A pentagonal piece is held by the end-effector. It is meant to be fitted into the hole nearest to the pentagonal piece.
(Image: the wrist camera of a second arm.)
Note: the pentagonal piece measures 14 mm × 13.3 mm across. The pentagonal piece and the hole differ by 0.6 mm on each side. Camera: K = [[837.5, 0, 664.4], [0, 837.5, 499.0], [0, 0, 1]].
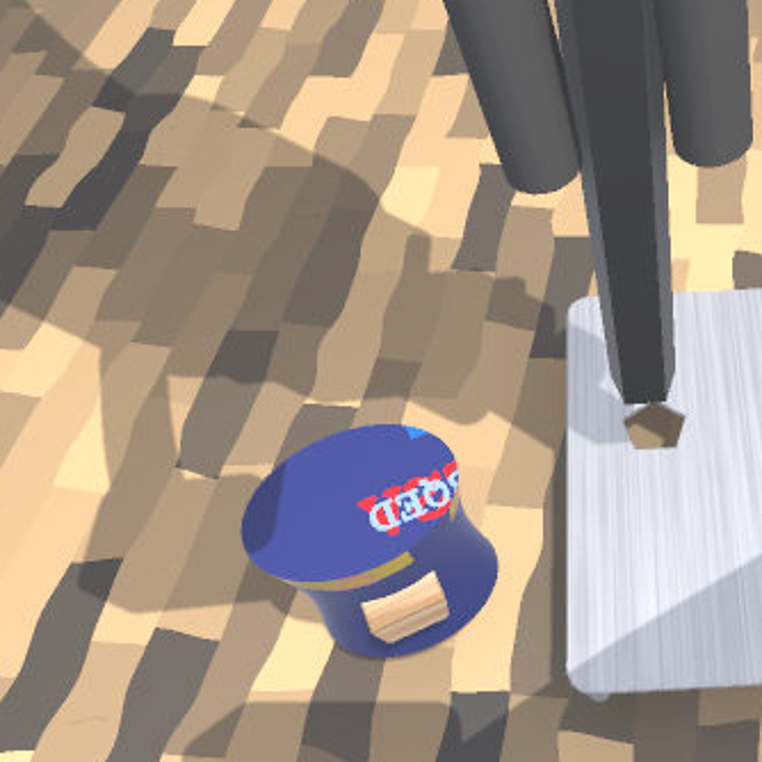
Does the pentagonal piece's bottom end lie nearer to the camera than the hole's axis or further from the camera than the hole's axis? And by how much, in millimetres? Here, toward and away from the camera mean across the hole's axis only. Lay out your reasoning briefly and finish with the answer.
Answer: Tip at [643, 380], hole at [654, 424]
Gap along the axis ≈ 24.9 mm
Pushed straight in, it lands at [647, 444]
Its miss has a component of 19.7 px nearer to the camera
Scale that way ≈ 3.48 px/mm
Offset = 19.7 / 3.48 = 5.7 mm
Answer: nearer, 5.7 mm
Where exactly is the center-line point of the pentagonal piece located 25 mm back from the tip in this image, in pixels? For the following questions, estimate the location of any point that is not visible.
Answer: [635, 298]
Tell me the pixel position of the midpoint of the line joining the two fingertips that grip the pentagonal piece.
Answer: [627, 144]
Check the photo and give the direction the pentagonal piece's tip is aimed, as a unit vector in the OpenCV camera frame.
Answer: [0.04, 0.49, 0.87]
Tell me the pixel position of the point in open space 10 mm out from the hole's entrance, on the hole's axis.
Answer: [653, 400]
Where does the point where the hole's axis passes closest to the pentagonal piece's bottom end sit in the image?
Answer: [651, 359]
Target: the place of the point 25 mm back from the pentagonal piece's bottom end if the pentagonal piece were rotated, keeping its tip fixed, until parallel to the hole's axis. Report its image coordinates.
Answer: [639, 298]
